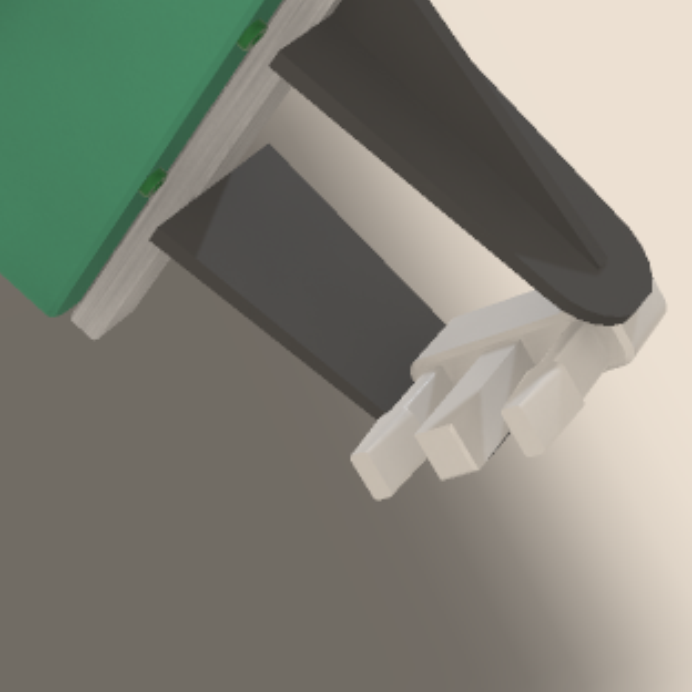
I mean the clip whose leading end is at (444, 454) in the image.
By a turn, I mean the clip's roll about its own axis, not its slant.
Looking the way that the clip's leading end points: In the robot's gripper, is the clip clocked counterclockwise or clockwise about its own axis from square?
Counterclockwise

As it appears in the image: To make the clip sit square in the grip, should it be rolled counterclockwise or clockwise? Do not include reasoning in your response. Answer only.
Counterclockwise

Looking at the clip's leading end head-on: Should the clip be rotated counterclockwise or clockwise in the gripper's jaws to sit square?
Counterclockwise

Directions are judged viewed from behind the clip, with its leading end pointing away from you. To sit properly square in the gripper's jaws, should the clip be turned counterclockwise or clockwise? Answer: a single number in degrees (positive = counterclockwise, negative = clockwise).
-23
